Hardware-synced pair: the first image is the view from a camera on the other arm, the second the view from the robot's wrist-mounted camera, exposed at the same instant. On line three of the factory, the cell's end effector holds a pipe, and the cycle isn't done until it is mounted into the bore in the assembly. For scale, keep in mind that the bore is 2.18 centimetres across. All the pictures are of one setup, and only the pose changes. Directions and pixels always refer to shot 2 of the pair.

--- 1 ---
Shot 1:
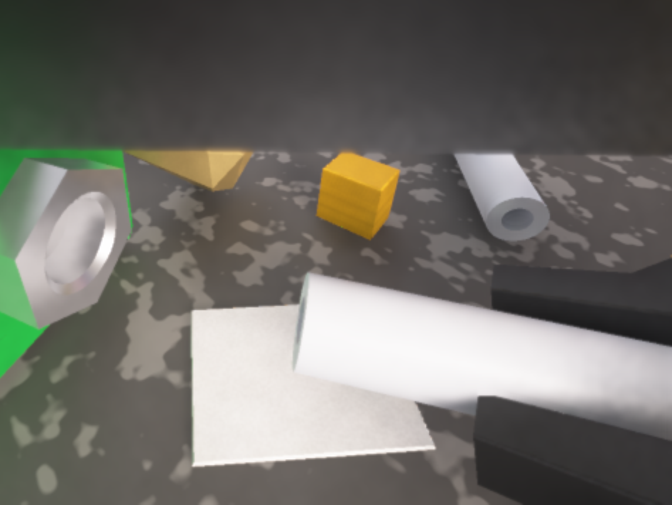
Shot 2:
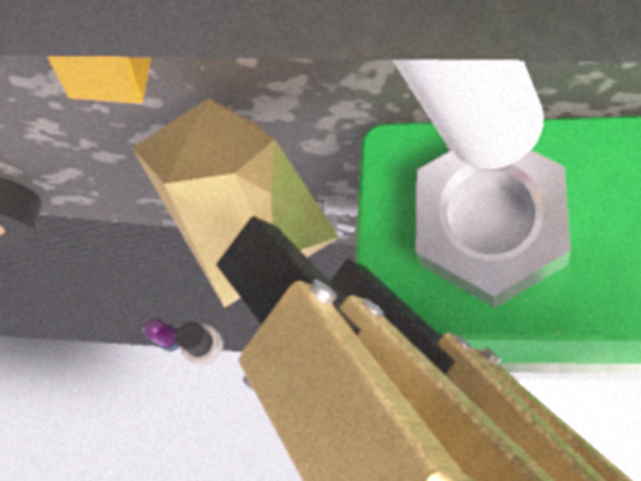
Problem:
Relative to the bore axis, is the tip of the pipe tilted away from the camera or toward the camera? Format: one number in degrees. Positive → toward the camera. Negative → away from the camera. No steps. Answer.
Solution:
5

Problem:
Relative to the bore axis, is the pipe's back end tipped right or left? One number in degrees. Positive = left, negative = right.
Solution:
12
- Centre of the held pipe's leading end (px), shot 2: (492, 122)

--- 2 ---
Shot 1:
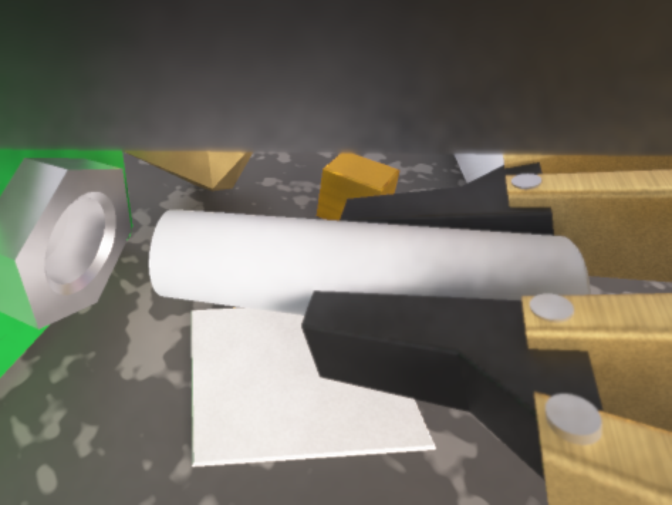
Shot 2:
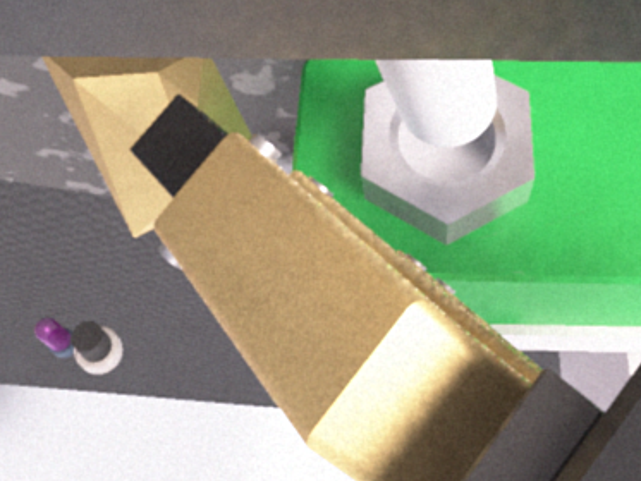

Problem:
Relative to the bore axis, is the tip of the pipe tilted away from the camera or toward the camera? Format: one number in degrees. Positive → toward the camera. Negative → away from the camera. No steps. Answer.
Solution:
-9

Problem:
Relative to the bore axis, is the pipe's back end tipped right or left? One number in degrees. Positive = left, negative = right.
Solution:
7
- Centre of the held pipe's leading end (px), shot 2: (446, 100)

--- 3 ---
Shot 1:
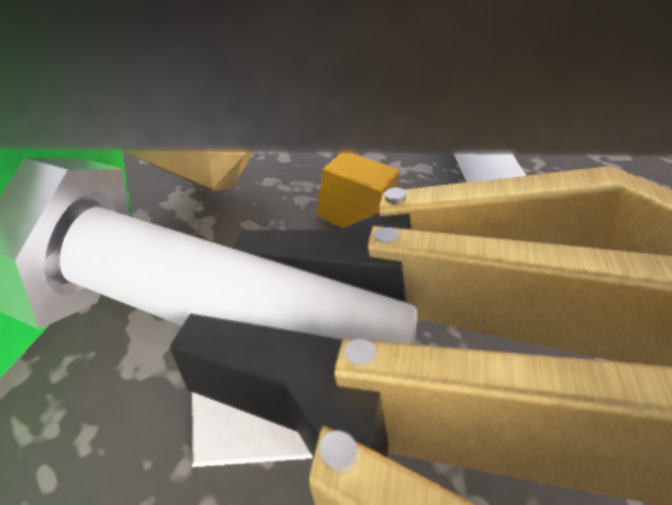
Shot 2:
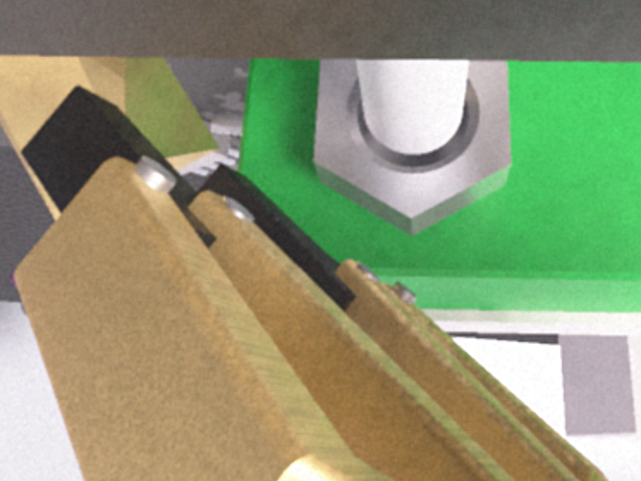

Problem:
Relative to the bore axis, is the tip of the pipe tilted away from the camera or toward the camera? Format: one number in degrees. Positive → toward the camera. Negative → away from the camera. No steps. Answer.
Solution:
0

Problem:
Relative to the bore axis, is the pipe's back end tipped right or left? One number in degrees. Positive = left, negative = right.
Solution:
0
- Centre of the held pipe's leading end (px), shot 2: (412, 107)

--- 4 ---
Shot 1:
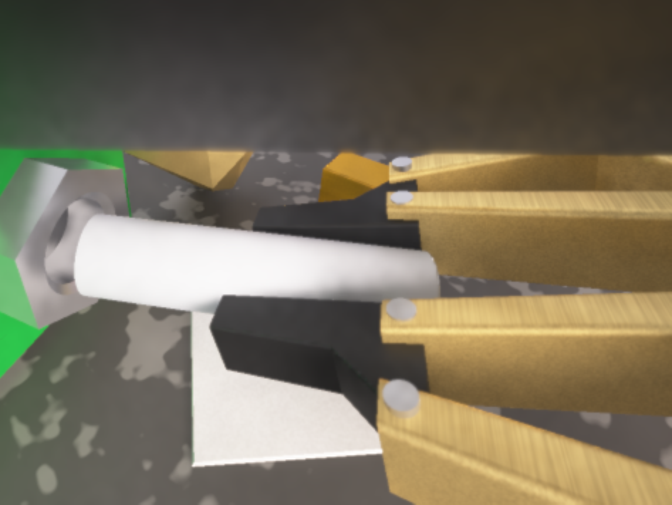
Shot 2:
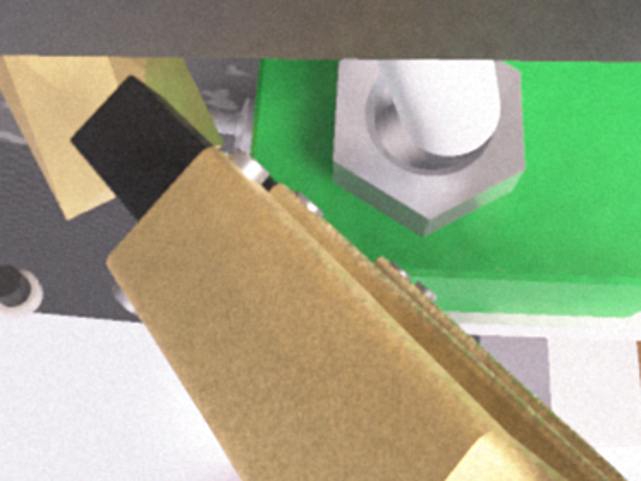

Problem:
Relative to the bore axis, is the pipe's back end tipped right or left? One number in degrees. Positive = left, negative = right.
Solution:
14
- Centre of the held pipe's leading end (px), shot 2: (450, 109)

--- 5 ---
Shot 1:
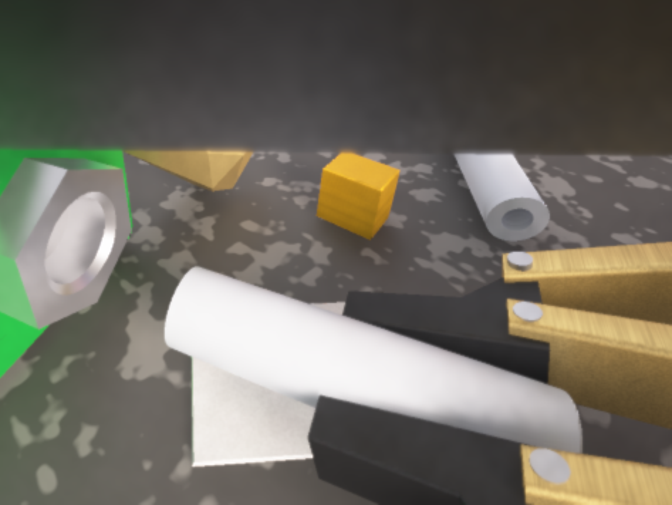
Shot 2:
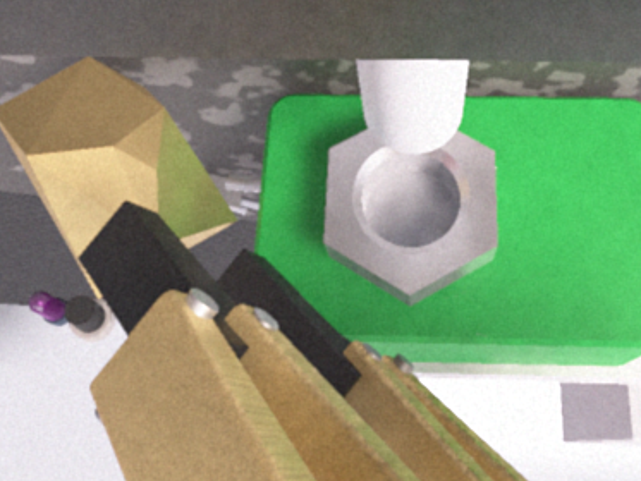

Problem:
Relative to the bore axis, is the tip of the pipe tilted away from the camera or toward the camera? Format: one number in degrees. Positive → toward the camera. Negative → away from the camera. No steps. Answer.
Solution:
0

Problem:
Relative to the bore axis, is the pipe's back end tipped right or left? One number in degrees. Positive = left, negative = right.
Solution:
0
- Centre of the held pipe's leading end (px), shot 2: (412, 107)
